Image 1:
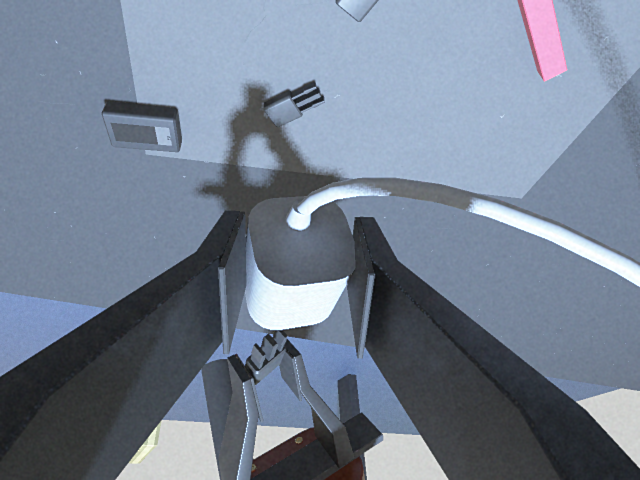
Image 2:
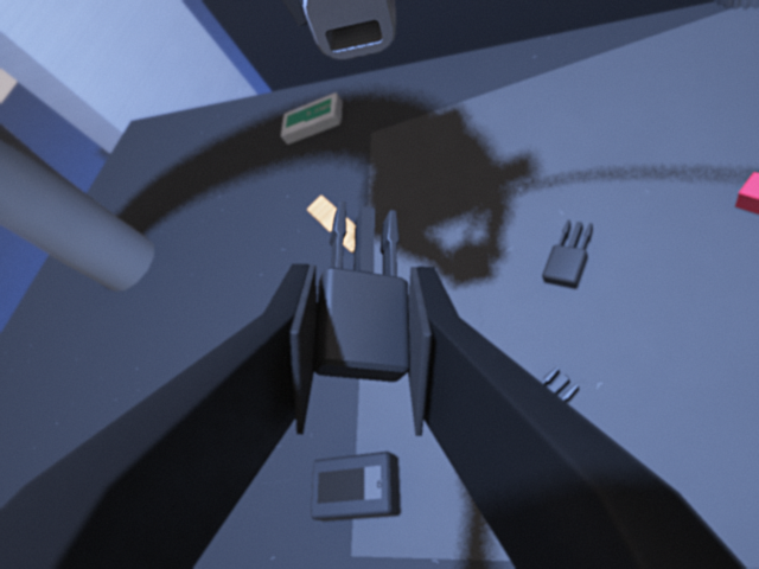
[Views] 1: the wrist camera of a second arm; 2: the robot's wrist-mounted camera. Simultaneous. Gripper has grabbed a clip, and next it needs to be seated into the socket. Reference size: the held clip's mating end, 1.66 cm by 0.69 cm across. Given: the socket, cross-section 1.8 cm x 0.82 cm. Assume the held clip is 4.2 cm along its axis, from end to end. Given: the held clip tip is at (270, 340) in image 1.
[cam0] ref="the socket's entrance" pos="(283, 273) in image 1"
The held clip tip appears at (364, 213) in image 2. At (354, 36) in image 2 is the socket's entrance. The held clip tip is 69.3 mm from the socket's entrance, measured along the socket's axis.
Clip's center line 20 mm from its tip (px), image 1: (266, 354)
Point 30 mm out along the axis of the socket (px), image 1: (272, 311)
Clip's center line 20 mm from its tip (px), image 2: (363, 282)
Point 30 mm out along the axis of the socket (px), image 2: (351, 101)
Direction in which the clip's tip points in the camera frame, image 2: [0.01, -0.88, 0.48]
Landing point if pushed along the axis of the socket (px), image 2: (368, 40)
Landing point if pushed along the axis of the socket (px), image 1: (294, 264)
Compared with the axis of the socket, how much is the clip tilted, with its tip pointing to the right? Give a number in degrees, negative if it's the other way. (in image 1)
0
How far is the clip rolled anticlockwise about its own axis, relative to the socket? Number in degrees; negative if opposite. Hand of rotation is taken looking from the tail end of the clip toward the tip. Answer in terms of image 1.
-30
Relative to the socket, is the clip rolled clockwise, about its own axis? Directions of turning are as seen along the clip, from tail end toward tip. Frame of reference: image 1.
Yes
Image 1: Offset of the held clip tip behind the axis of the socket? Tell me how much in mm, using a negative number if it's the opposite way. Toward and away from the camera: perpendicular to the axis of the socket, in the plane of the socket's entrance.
+4.1
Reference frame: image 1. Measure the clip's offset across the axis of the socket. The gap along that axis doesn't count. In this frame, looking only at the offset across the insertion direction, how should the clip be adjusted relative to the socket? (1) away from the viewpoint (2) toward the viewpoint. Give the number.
2
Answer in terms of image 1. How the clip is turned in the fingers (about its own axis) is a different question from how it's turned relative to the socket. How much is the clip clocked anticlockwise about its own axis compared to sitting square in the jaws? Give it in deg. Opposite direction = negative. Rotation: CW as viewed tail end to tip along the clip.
-15
